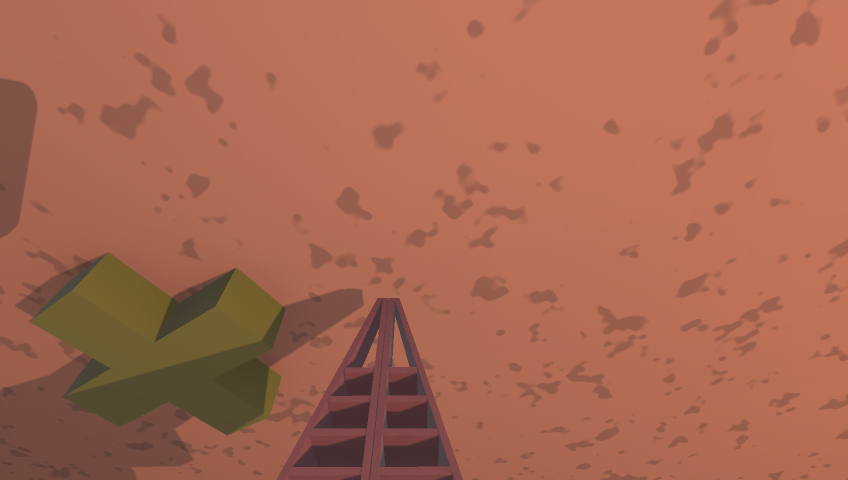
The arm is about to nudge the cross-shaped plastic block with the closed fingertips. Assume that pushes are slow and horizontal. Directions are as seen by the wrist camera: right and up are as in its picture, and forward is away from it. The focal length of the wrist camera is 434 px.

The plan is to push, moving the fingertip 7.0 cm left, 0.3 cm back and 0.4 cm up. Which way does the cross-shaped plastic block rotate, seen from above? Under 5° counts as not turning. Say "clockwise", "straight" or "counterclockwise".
counterclockwise
